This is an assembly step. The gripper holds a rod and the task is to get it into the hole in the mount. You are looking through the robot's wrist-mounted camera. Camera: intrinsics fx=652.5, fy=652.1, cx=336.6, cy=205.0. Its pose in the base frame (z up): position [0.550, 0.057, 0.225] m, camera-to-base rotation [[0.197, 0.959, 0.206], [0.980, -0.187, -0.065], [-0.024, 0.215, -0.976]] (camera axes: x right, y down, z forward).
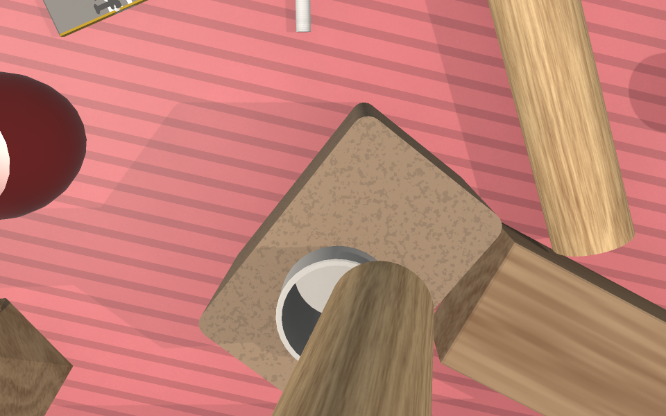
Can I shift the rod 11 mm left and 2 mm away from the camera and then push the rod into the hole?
Not yet. Tilt the rod's back end 8 deg right, pivoting on its tip. Then make that move, and slide it straight in.

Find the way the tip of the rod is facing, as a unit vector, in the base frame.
[0.03, 0.13, -0.99]

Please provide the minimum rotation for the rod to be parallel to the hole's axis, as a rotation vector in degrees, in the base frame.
[-7, 2, 0]

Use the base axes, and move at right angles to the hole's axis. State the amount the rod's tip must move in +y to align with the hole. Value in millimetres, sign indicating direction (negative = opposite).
-11
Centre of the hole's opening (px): (337, 318)
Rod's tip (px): (381, 311)
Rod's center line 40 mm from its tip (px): (362, 387)
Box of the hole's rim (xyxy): [281, 265, 392, 370]
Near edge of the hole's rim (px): (335, 265)
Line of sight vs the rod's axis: 22 deg
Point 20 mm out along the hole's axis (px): (335, 353)
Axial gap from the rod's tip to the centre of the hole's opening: 2 mm
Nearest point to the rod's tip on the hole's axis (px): (337, 321)
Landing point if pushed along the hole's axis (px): (380, 308)
